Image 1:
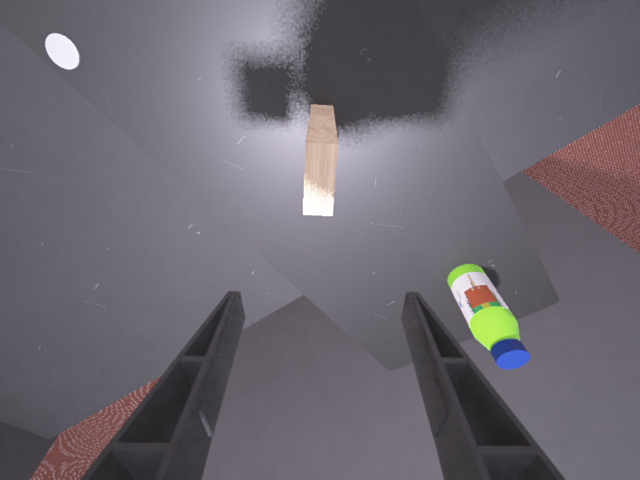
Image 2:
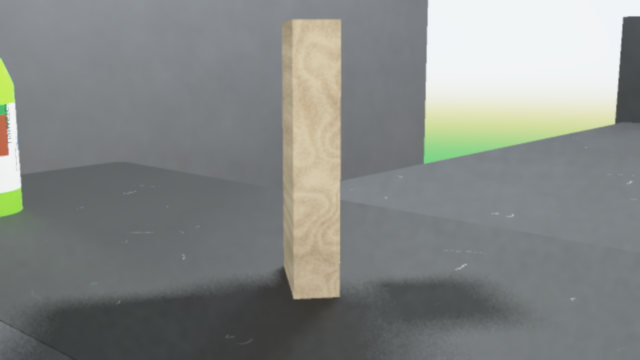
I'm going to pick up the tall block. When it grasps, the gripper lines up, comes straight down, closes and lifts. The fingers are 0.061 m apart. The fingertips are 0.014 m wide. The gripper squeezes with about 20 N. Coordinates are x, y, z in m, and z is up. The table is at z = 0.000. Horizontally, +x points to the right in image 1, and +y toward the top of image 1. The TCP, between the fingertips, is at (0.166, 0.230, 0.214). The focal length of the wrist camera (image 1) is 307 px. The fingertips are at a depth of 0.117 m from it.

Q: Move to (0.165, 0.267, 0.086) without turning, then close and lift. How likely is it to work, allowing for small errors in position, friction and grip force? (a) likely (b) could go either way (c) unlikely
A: b

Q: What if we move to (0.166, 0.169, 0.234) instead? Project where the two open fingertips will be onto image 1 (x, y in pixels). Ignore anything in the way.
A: (253, 435) and (391, 436)

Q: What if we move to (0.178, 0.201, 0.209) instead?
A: (281, 341) and (417, 341)

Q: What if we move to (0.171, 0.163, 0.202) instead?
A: (275, 376) and (388, 377)

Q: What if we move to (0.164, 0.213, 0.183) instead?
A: (256, 283) and (379, 283)
